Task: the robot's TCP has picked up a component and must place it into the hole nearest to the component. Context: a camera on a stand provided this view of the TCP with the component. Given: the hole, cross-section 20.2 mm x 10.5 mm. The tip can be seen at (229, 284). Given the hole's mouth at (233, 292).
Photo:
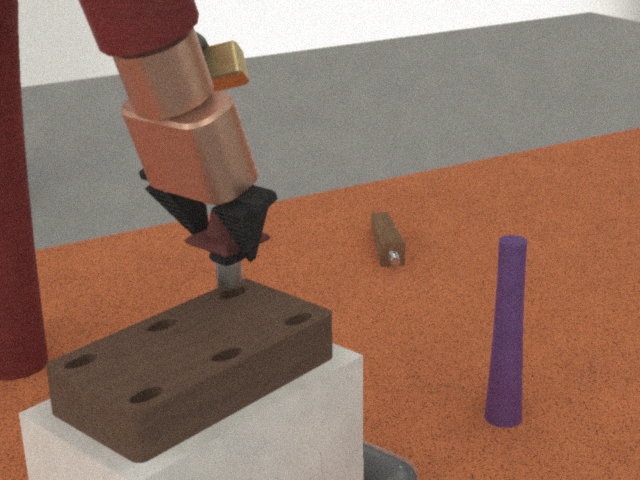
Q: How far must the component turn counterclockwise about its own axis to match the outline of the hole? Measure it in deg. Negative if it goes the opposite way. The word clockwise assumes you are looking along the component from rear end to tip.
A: -1.6
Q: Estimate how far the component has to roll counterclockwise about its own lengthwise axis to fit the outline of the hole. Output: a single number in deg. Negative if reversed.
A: -1.6
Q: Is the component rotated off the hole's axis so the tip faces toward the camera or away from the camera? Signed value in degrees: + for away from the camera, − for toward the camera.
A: 0.1
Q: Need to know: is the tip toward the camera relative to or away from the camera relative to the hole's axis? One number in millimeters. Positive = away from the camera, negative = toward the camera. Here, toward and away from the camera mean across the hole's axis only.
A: 0
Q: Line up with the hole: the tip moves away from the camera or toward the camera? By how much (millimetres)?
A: 0 mm
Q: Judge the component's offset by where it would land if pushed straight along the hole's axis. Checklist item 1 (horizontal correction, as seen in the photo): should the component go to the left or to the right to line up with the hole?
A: Right
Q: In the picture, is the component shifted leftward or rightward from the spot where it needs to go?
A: It's shifted leftward.
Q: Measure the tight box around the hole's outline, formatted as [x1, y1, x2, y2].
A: [219, 286, 246, 298]
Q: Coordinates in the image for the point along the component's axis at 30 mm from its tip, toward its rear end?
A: (227, 239)
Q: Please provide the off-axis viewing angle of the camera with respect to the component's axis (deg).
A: 65.6°
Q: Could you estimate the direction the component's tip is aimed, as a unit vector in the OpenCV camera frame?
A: [0.01, 0.93, 0.38]
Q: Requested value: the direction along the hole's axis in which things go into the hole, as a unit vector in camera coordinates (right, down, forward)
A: [0.02, 0.93, 0.38]
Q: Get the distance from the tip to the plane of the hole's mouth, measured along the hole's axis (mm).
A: 5 mm
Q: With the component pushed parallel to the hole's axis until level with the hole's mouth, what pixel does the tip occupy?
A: (230, 292)
